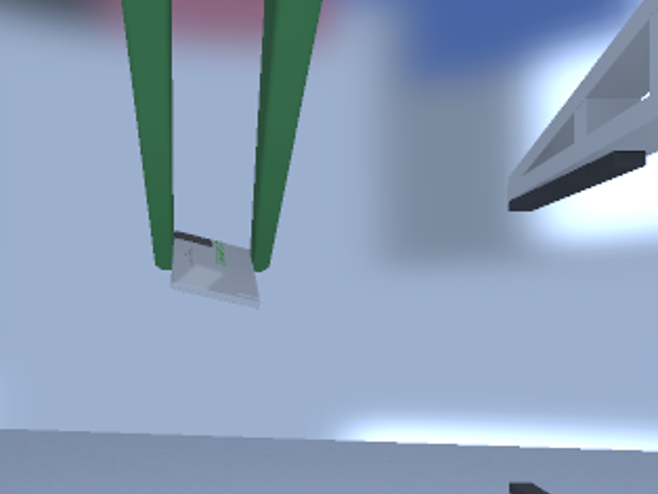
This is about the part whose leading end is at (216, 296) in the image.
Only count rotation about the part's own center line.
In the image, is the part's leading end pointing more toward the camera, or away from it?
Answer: Toward
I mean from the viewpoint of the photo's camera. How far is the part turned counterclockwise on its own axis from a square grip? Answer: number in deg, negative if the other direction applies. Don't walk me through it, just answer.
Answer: -14
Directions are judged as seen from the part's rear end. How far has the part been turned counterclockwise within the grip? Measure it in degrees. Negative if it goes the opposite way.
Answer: 14
